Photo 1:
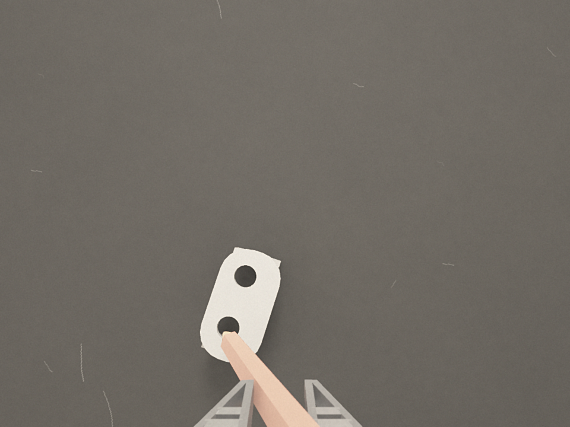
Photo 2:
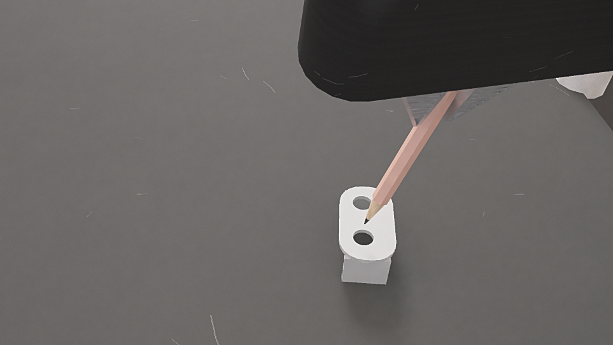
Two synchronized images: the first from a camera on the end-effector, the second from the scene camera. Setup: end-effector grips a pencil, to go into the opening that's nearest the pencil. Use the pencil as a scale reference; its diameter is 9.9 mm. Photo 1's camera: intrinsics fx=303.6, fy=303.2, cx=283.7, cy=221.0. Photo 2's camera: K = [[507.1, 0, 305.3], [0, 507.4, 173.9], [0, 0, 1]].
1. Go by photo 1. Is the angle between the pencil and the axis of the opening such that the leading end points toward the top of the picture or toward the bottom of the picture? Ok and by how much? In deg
1° down
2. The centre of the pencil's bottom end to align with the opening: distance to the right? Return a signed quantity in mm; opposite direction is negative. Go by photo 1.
0.1
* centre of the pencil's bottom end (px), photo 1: (223, 332)
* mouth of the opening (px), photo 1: (228, 328)
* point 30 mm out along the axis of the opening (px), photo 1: (215, 345)
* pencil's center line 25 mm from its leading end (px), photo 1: (233, 345)
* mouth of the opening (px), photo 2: (363, 237)
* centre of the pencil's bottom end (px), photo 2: (364, 223)
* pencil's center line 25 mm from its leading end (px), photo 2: (383, 192)
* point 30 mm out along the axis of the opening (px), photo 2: (368, 202)
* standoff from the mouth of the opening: 11.3 mm
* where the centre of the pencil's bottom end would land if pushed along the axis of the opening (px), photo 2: (362, 236)
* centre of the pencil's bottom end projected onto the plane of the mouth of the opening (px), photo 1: (227, 326)
